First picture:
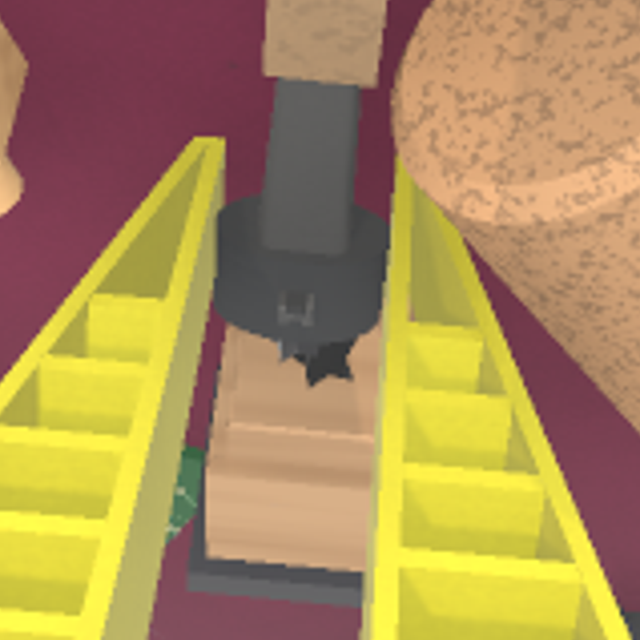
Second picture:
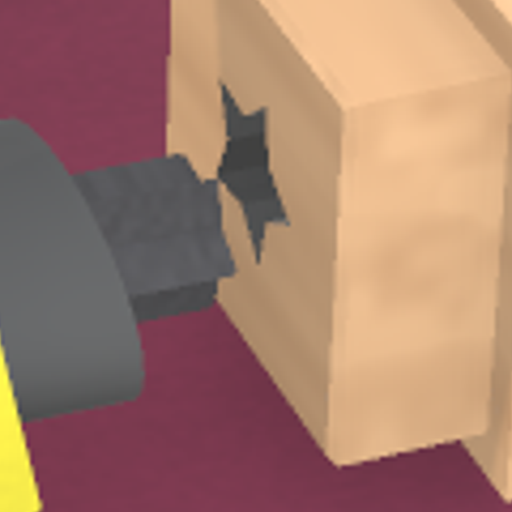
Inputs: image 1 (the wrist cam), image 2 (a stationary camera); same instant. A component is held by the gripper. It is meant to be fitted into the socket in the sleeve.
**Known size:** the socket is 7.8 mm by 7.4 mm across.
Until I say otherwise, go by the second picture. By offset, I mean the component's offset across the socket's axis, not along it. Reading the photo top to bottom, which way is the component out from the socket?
Toward the bottom

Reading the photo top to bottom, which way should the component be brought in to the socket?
Toward the top

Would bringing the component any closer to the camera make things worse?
Yes
